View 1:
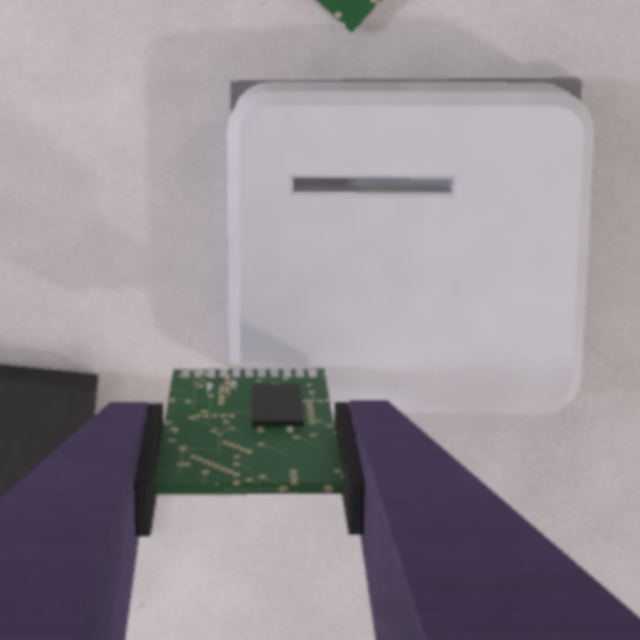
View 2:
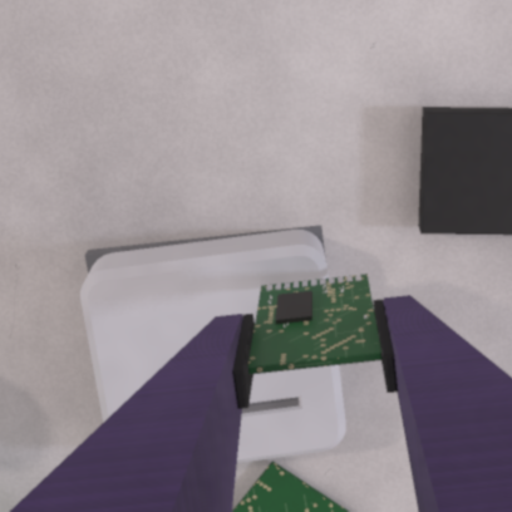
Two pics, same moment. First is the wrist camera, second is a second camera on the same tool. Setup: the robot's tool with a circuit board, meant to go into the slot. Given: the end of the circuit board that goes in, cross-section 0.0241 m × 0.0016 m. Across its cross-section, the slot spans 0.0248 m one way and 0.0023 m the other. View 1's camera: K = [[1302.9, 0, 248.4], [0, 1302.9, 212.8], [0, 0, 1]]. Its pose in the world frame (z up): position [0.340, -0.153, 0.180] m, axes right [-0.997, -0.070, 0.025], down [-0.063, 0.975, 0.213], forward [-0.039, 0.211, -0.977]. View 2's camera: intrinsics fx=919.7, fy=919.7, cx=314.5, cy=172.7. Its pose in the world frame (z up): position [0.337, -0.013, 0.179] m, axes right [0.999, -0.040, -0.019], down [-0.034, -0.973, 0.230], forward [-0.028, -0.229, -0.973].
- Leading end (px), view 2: [314, 282]
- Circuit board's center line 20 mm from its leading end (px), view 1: [248, 420]
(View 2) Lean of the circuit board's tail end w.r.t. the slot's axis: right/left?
Left
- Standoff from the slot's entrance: 2.6 mm
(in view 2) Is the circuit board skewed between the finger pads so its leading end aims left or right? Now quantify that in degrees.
0°
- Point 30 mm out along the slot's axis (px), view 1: [381, 229]
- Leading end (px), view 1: [248, 373]
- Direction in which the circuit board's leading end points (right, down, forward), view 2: [0.00, -0.22, 0.98]
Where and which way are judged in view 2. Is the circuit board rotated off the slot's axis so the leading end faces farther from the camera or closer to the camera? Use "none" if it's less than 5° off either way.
none
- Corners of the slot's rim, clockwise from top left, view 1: [293, 178], [453, 179], [453, 193], [293, 192]
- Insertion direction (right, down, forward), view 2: [-0.06, -0.22, 0.97]
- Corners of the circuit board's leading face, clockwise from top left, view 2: [261, 285], [367, 273], [368, 280], [262, 291]
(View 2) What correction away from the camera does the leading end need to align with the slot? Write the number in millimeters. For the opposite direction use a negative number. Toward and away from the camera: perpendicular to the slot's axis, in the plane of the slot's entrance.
31.4
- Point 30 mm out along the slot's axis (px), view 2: [244, 478]
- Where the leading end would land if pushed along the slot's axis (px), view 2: [313, 278]
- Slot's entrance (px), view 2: [246, 409]
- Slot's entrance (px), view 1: [372, 186]
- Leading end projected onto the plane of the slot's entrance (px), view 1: [249, 367]
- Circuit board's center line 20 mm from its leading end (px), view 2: [314, 315]
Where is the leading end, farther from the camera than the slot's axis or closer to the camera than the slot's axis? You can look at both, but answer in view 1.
Farther
